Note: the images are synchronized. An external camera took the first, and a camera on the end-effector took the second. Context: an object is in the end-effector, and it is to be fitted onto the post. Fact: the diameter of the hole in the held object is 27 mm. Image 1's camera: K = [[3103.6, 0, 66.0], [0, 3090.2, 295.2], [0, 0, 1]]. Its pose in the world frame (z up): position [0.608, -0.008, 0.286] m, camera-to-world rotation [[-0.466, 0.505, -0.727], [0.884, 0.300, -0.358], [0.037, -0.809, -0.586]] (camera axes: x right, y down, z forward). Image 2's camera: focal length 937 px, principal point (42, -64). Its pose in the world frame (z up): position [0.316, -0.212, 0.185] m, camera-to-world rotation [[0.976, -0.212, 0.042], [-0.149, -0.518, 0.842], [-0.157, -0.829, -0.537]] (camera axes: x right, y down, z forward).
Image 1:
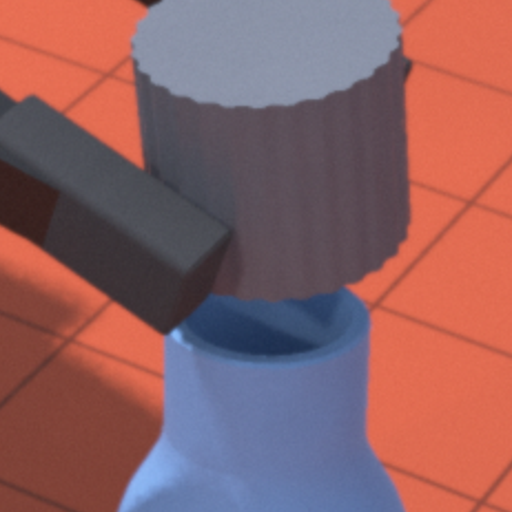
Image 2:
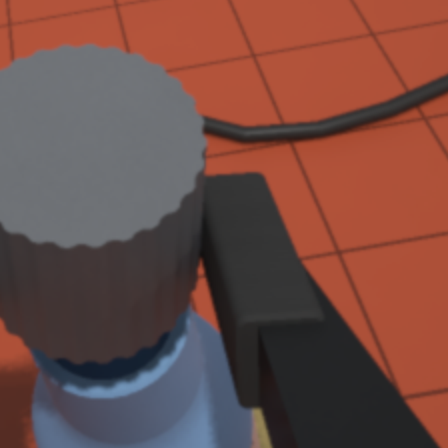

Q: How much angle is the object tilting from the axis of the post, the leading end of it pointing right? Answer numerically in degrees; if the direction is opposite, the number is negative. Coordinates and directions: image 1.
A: 5
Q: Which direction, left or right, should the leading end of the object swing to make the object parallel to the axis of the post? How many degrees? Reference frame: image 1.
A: 5° left
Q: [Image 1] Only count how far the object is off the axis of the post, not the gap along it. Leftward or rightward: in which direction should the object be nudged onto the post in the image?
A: Leftward
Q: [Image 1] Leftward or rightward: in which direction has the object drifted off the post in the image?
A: Rightward
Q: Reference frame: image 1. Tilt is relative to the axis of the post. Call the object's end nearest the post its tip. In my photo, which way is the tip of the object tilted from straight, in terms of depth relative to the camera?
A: Away from the camera
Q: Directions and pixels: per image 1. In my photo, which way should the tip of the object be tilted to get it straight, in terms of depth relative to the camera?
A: Toward the camera
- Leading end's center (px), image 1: (280, 224)
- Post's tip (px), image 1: (267, 313)
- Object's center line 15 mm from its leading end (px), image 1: (272, 121)
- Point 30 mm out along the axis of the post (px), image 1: (272, 94)
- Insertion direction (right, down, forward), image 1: [0.01, 0.87, 0.48]
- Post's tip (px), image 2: (105, 310)
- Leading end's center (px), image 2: (88, 255)
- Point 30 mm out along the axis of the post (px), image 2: (63, 195)
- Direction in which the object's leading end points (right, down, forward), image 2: [0.07, 0.77, 0.63]
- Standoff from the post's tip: 13 mm
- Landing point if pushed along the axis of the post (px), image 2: (104, 301)
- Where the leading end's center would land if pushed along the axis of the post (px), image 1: (278, 317)
